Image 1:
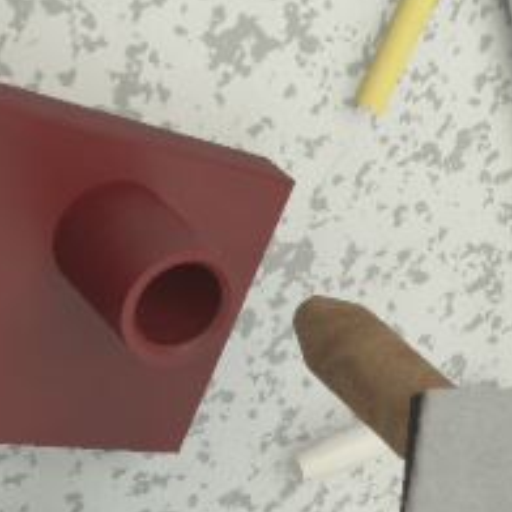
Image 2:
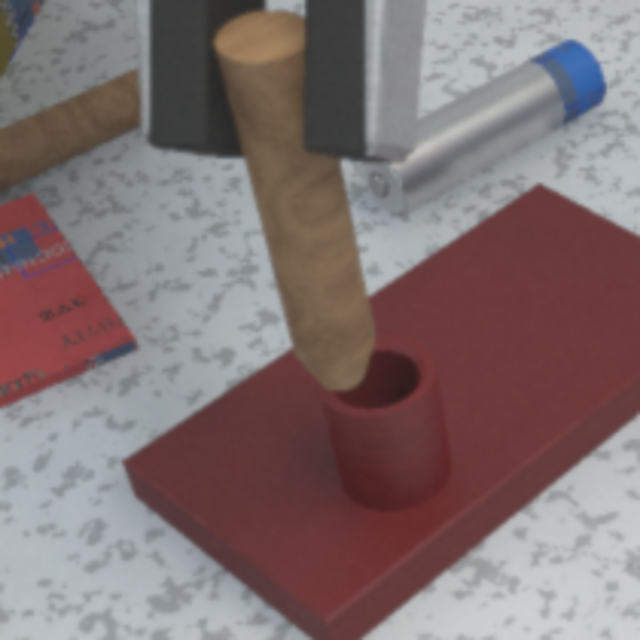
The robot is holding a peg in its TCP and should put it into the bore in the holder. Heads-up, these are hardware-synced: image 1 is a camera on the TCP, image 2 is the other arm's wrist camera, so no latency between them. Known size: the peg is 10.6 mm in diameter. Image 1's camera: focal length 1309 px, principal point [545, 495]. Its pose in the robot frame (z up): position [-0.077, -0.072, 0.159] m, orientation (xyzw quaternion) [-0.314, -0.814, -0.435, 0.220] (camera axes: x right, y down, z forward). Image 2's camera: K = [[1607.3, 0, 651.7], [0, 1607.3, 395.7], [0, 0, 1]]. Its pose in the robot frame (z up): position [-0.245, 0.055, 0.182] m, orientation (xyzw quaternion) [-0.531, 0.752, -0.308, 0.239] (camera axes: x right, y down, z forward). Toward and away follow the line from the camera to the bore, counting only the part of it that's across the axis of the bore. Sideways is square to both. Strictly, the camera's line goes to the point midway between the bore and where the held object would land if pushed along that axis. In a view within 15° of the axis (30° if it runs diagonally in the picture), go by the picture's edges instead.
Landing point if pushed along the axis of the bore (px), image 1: [265, 272]
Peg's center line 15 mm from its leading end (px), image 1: [379, 376]

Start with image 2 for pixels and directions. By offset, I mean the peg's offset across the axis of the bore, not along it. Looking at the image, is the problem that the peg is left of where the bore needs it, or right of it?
It's left of it.
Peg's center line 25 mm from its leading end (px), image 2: [307, 223]
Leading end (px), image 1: [312, 315]

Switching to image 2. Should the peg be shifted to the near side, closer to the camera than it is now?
No

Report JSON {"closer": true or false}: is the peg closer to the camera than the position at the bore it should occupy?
{"closer": true}
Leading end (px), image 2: [342, 375]
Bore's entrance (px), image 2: [376, 374]
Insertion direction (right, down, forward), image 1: [-0.63, -0.57, 0.52]

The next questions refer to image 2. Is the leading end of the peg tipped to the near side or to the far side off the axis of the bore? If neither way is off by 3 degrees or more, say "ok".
ok
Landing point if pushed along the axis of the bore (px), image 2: [356, 436]
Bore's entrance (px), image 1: [183, 309]
